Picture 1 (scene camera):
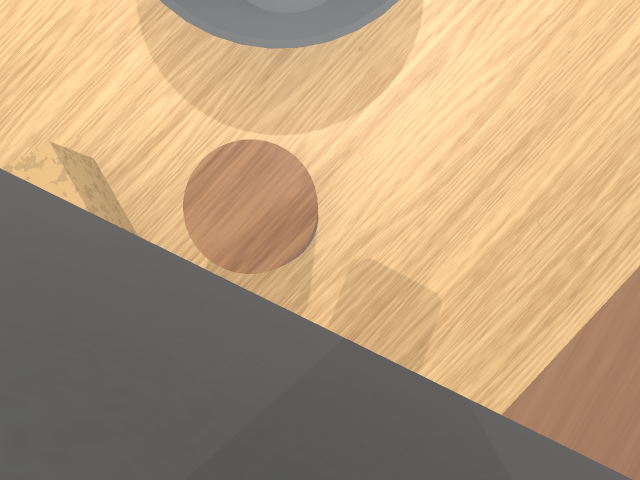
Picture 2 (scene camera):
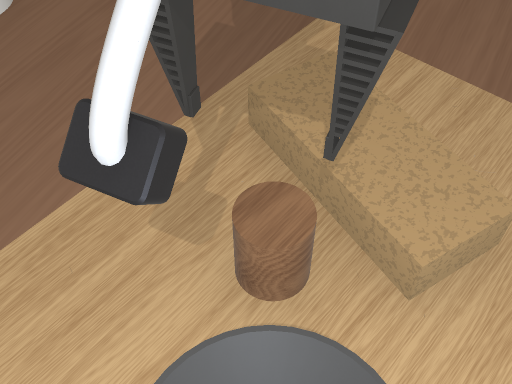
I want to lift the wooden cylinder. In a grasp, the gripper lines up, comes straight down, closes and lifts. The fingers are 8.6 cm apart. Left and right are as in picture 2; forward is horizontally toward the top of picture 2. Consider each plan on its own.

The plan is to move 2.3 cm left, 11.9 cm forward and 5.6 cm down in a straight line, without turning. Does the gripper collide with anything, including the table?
Yes.

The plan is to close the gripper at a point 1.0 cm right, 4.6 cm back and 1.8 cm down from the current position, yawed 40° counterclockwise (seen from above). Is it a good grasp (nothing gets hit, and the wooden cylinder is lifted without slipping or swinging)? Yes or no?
No

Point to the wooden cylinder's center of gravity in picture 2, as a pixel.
(273, 242)

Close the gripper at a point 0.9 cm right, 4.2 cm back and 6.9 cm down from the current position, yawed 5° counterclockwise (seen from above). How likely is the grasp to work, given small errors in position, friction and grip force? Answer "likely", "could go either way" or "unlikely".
likely

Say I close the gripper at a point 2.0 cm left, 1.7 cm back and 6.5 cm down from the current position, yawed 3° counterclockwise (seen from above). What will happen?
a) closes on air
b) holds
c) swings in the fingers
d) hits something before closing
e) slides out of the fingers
d

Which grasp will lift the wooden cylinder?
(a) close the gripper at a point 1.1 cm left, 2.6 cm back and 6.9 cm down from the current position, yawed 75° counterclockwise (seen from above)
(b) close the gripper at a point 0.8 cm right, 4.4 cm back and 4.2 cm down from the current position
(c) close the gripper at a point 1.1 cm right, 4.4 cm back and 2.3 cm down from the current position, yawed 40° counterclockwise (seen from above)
(b)

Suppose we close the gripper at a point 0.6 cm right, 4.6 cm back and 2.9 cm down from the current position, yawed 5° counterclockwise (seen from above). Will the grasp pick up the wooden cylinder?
Yes.

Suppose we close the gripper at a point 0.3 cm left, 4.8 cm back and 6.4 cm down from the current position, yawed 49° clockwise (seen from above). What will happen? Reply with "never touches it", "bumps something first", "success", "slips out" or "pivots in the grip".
success

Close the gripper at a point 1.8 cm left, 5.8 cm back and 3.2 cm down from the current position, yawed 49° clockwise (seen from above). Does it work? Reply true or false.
false

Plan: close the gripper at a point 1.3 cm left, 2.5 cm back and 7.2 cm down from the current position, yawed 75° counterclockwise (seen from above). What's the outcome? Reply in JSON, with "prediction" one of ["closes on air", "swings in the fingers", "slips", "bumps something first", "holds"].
{"prediction": "slips"}

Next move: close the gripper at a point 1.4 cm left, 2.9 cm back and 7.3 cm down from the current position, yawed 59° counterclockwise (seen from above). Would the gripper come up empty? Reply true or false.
true

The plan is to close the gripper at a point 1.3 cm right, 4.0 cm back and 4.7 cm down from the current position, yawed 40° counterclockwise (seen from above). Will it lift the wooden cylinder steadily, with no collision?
Yes.

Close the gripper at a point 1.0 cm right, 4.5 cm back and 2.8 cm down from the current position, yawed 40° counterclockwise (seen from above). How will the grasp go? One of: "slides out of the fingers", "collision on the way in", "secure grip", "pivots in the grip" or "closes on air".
secure grip
